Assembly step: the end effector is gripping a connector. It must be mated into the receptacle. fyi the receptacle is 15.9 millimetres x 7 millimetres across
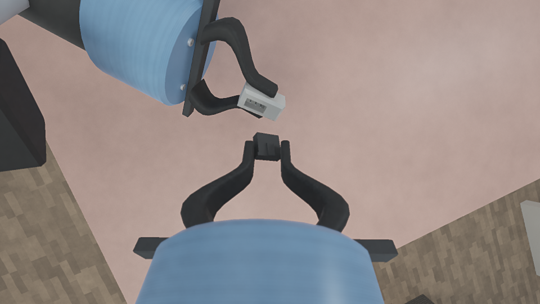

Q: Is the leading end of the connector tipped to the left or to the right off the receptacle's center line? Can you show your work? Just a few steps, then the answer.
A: Leading end at [265, 135]
10 mm back along its center line: [267, 149]
If it were straight, that would be at [264, 147]
The difference has a component of 2.8 px to the right
At about 1.61 px/mm, that's 2.8 / 1.61 = 1.7 mm
Its tail end leans asin(1.7 / 10) = 10° that way, so its leading end points to the left
So: left

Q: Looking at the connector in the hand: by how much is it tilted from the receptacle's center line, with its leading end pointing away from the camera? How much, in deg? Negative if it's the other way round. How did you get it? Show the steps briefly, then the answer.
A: Leading end at [265, 135]
10 mm back along its center line: [267, 149]
If it were straight, that would be at [264, 147]
The difference has a component of 3.2 px further from the camera
At about 1.09 px/mm, that's 3.2 / 1.09 = 2.9 mm
Its tail end leans asin(2.9 / 10) = 17° that way, so its leading end points nearer to the camera
So: -17

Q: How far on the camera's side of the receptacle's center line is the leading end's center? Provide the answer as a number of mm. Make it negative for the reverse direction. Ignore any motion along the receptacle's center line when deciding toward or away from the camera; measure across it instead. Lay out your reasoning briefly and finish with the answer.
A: Leading end at [265, 135], receptacle at [255, 106]
Gap along the axis ≈ 27.8 mm
Pushed straight in, it lands at [267, 110]
Its miss has a component of 2.8 px further from the camera
Scale that way ≈ 1.13 px/mm
Offset = 2.8 / 1.13 = 2.5 mm
So: -2.5

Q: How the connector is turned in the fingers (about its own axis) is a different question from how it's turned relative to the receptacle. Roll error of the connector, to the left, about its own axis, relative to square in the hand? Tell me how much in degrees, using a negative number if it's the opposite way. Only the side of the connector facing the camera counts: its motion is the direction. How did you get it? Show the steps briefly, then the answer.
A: Across its leading end, its midline runs from [254, 134] to [276, 137]
Square in the fingers, that would run from [253, 137] to [277, 134]
So it's rolled about 29° to the right
So: -29

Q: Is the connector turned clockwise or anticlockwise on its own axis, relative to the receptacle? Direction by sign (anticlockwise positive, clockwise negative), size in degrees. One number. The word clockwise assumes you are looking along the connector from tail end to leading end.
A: 0

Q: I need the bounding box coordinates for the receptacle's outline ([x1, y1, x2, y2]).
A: [243, 97, 267, 113]

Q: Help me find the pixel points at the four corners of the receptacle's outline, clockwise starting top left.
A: [247, 97], [267, 106], [263, 113], [243, 105]

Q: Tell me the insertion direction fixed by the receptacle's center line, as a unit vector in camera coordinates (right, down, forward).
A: [0.03, -0.74, 0.67]

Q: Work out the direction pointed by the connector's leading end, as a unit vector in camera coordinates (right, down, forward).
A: [-0.11, -0.91, 0.39]

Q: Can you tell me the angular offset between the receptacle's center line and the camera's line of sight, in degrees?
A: 35°
